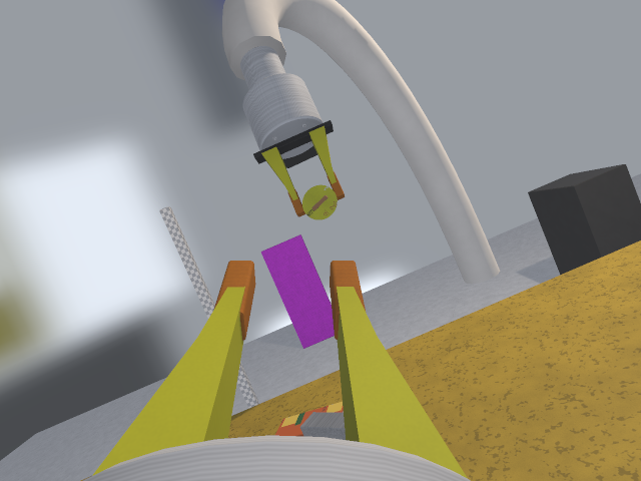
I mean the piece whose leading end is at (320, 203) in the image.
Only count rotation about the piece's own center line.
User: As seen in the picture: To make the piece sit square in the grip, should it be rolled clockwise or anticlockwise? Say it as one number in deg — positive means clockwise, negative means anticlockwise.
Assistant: 20
